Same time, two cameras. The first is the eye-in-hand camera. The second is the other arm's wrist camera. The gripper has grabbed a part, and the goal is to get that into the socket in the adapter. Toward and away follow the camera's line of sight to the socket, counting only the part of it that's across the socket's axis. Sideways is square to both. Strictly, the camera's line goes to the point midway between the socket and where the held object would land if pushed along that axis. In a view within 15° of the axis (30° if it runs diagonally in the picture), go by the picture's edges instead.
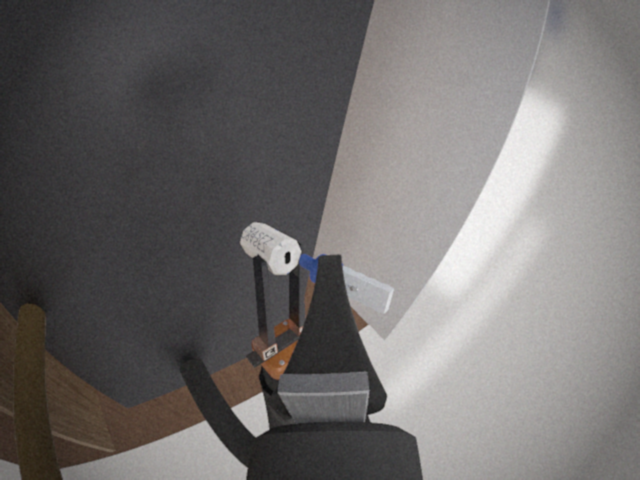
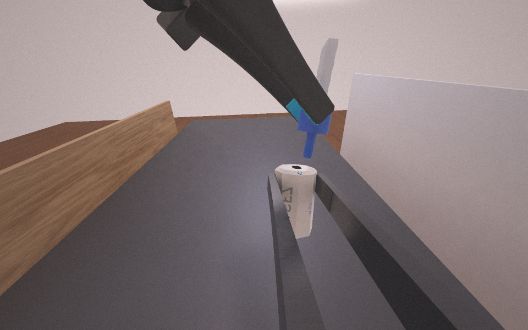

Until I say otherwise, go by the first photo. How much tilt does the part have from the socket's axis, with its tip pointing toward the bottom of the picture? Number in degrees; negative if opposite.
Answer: +3
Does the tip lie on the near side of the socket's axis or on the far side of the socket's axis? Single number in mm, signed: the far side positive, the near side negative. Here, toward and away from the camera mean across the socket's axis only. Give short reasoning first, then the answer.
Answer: The first photo: tip at [301, 259], socket at [287, 257]
The second photo: tip at [306, 157], socket at [296, 167]
Let g be the gap along the axis, d the offset away from the first photo's camera, and s the offset downward in the first photo
s ≈ -4.0 mm
In the first photo it looks 8.6 mm out along the axis: 0.71 g + 0.7 d + 0.01 s = 8.6
In the second photo it looks 7.2 mm out along the axis: 0.98 g - 0.11 d - 0.17 s = 7.2
Solving: g = 7.2 mm, d = 5.0 mm
Answer: +5.0
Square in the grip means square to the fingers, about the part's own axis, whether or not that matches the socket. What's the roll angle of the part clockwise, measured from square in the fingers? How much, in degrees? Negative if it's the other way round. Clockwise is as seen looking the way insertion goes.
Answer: +11
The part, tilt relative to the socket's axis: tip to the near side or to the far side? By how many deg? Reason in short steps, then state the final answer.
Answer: Tip at [301, 259]
50 mm back along its center line: [361, 288]
If it were straight, that would be at [356, 290]
The difference has a component of 4.0 px to the far side
At about 0.76 px/mm, that's 4.0 / 0.76 = 5.3 mm
Its back end leans asin(5.3 / 50) = 6° that way, so its tip points to the near side
Answer: 6° to the near side
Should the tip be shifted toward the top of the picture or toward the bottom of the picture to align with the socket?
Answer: down
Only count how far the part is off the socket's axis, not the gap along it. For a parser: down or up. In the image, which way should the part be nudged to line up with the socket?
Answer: down
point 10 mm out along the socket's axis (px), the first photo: [296, 263]
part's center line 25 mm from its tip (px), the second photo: [314, 119]
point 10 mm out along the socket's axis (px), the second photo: [297, 152]
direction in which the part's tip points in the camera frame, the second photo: [-0.15, 0.96, 0.22]
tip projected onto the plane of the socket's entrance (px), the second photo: [306, 167]
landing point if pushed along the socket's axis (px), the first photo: [294, 255]
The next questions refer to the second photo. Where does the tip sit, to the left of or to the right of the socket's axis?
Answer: right
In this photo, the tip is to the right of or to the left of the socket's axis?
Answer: right
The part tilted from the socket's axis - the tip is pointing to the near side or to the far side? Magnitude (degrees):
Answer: 0°
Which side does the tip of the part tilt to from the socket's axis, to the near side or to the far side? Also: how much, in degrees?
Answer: 0°
